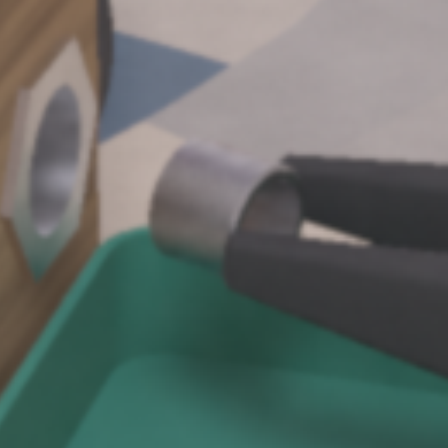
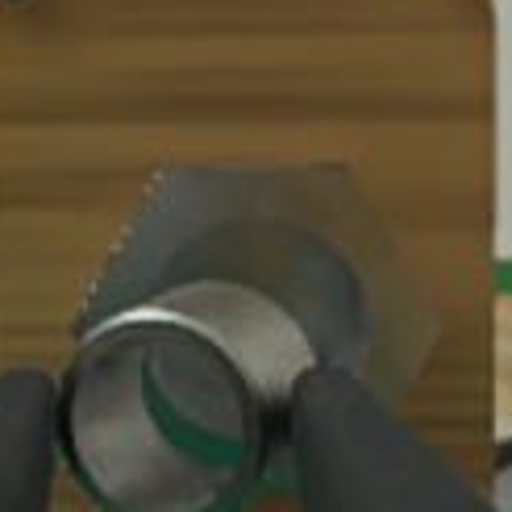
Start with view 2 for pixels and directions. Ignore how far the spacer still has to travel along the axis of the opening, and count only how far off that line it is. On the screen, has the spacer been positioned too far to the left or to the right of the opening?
It has been positioned too far to the left.
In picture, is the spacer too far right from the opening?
No
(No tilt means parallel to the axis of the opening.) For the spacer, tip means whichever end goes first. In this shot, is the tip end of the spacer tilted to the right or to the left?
It's tilted to the right.
